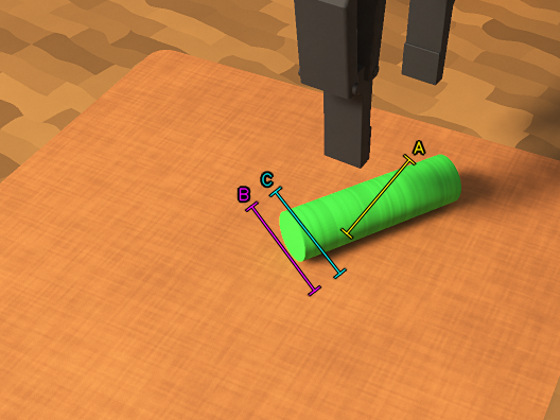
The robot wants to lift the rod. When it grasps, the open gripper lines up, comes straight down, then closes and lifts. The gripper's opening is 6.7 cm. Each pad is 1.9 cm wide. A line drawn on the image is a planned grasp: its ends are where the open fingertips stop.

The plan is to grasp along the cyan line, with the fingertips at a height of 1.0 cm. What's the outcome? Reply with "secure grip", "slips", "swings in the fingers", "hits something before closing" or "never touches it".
secure grip
